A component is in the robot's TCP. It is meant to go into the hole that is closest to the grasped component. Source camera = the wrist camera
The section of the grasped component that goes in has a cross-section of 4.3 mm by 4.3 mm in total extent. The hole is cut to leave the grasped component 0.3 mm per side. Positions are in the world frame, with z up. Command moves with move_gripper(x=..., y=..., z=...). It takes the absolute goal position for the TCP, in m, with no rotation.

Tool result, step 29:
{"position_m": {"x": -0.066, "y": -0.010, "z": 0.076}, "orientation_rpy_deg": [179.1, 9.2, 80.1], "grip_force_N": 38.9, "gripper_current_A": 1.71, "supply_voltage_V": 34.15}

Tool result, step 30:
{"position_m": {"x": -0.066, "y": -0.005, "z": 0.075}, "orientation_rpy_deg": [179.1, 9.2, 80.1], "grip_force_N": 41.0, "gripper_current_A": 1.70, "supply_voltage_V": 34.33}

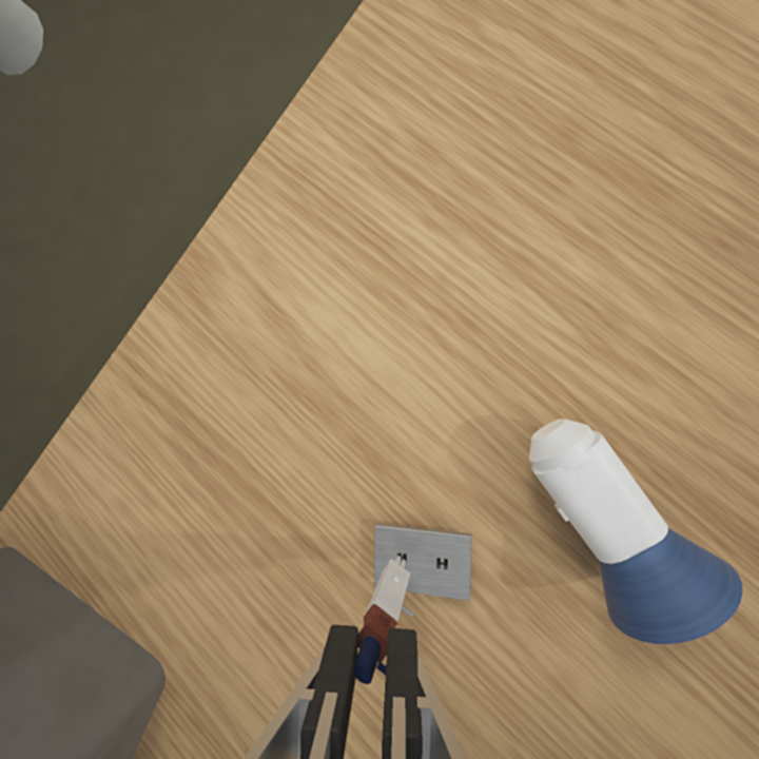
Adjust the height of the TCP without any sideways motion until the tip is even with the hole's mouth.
move_gripper(x=-0.066, y=-0.005, z=0.067)
